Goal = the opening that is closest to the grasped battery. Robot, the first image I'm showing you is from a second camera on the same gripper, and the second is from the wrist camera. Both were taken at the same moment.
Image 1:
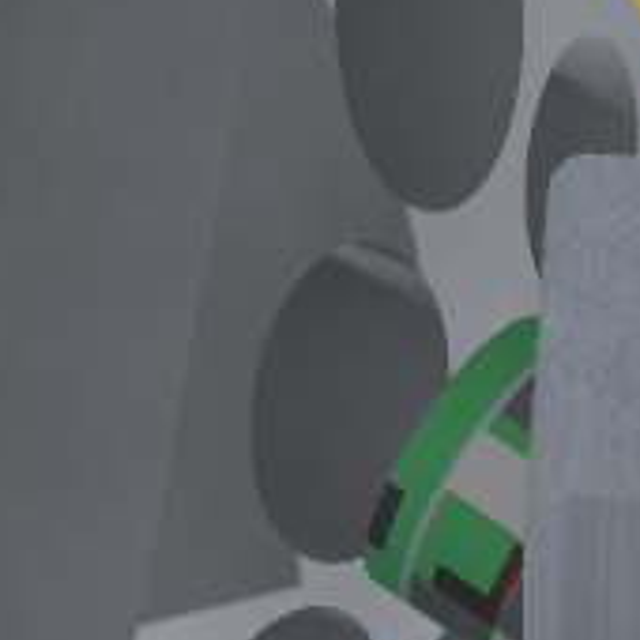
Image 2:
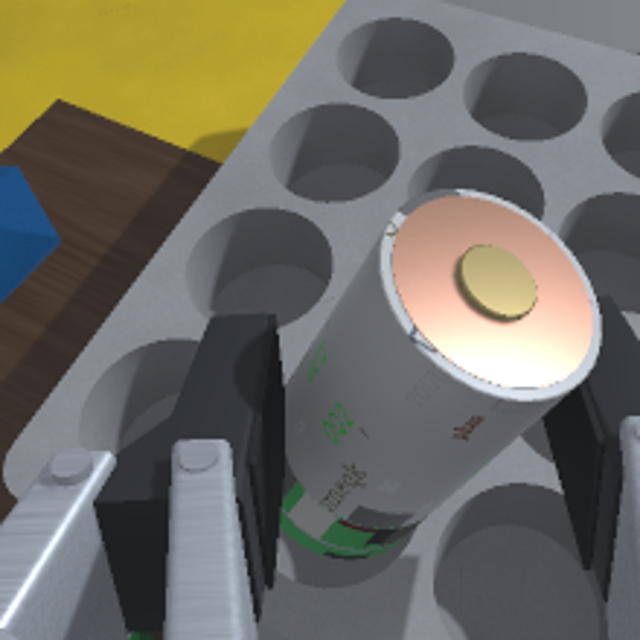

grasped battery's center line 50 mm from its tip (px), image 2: (459,325)
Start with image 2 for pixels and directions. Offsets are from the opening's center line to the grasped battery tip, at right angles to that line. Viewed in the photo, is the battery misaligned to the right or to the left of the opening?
Right
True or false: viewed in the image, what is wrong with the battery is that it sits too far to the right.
True
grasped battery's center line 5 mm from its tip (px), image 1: (499,477)
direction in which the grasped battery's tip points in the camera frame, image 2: [-0.38, 0.64, 0.67]
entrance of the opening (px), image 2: (334,491)
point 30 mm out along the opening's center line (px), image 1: (613,472)
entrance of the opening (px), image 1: (362,409)
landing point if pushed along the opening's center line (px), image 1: (367,427)
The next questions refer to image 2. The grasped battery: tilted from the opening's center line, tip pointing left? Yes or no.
yes
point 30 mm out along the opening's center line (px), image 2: (322,428)
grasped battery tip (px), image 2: (342,464)
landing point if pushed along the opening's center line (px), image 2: (345,487)
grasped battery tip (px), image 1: (460,451)
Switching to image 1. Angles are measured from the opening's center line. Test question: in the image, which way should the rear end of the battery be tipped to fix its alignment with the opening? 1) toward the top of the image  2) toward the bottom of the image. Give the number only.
1
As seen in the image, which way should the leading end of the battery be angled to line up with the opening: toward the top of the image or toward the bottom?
bottom
